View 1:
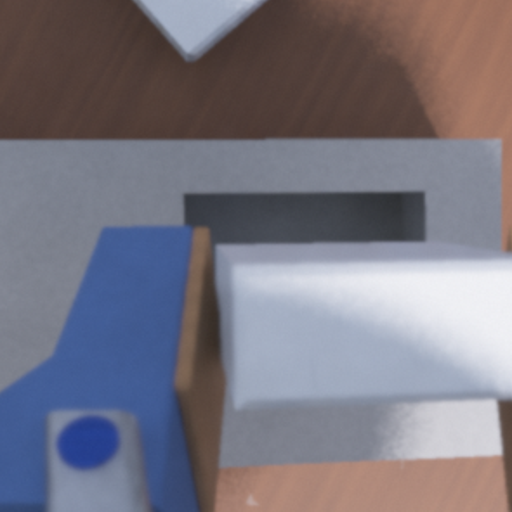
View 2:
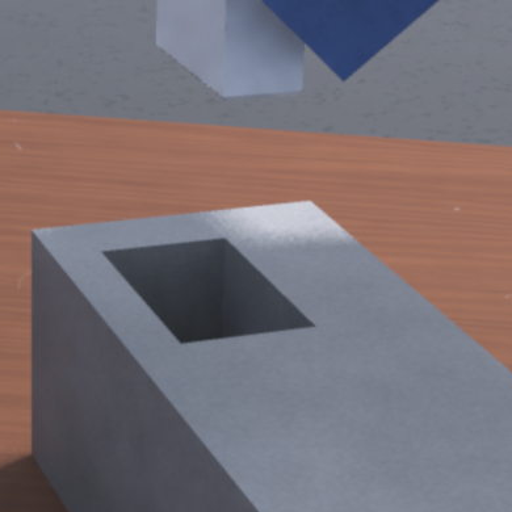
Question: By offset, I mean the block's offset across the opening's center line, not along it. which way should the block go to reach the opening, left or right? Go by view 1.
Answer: right

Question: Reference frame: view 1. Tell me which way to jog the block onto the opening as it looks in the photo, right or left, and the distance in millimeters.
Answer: Right, 0.6 millimeters

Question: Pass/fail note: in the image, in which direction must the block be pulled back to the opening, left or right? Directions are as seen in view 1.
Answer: Right

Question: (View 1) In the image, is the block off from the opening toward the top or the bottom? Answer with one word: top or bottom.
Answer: bottom

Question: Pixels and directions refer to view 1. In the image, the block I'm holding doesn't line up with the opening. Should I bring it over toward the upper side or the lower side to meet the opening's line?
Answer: upper
